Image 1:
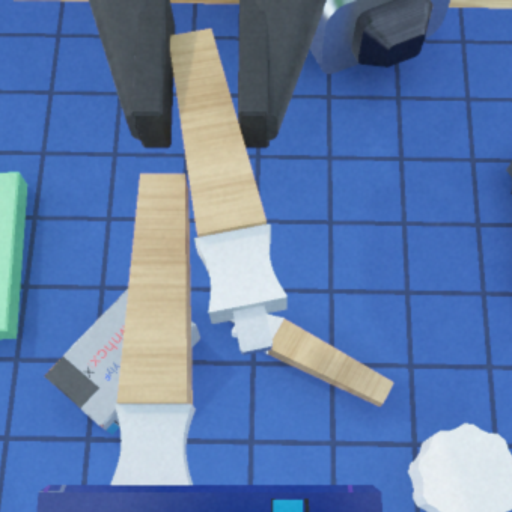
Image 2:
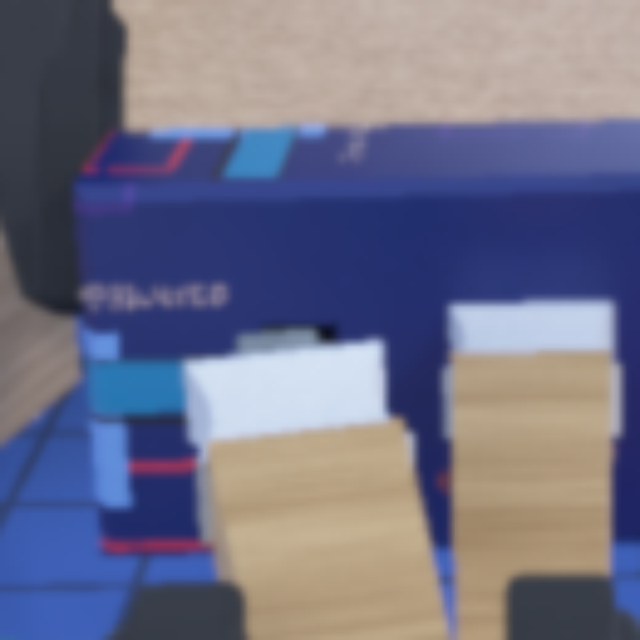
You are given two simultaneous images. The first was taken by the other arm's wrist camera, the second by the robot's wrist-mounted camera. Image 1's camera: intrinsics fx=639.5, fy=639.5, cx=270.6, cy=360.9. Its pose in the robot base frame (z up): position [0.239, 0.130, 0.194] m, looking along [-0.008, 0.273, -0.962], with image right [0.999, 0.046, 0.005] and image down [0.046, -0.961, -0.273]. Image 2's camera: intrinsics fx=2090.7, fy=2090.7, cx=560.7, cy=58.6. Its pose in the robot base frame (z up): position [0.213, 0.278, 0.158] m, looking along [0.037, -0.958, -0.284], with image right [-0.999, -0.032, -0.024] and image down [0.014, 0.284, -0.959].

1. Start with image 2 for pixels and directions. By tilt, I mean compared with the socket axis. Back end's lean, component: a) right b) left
a

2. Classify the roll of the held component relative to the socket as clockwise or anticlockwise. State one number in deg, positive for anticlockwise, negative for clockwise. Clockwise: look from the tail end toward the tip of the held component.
0

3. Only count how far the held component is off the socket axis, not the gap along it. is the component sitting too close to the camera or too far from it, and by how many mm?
too close to the camera, 7.3 mm

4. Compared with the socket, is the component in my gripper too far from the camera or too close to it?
It's too close to the camera.

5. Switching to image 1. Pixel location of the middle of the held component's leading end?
(257, 350)

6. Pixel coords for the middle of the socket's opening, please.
(264, 487)

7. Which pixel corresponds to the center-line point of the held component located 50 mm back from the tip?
(199, 78)

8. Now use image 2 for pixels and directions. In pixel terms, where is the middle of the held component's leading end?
(275, 344)

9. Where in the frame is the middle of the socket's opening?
(299, 341)

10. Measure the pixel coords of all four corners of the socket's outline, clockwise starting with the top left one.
(260, 325), (336, 323), (338, 357), (262, 359)

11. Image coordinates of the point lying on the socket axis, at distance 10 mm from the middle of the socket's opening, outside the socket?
(283, 394)

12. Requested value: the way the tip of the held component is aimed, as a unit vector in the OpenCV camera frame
[-0.22, -0.29, 0.93]

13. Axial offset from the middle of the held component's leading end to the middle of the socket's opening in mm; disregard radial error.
19.6 mm

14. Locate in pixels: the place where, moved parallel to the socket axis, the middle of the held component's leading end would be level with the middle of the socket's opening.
(308, 245)

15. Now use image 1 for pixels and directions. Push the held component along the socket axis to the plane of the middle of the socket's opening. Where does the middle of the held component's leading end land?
(256, 485)

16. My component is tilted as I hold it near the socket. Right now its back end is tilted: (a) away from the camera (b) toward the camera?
a

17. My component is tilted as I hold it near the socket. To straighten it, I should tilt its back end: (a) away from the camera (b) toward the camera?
b
